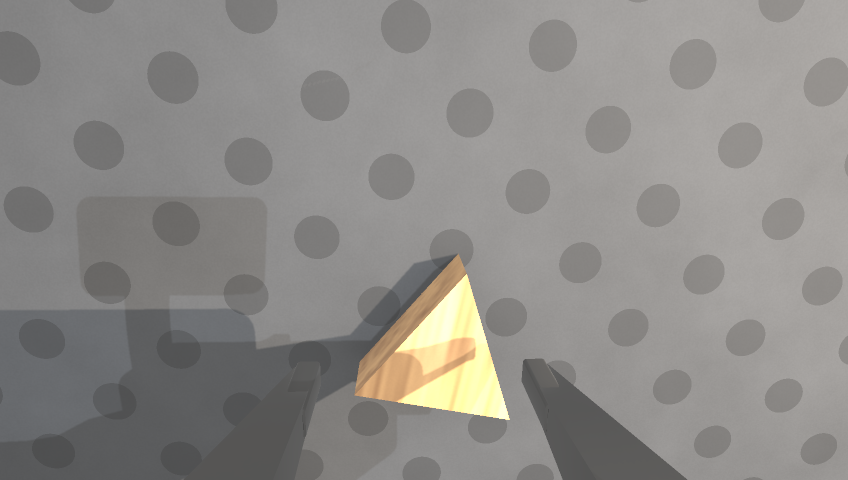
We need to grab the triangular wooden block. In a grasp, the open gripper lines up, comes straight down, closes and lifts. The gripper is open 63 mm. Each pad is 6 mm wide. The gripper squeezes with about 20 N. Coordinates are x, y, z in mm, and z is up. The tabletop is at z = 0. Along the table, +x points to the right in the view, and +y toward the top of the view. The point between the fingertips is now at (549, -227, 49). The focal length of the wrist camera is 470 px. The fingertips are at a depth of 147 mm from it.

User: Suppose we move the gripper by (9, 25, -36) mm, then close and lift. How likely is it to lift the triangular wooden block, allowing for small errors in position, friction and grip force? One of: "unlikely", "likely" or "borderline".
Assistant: borderline

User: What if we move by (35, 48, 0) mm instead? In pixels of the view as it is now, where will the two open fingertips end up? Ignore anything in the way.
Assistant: (434, 221) and (648, 221)

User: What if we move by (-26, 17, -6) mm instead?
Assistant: (236, 315) and (438, 314)

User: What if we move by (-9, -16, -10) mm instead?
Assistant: (301, 399) and (486, 396)
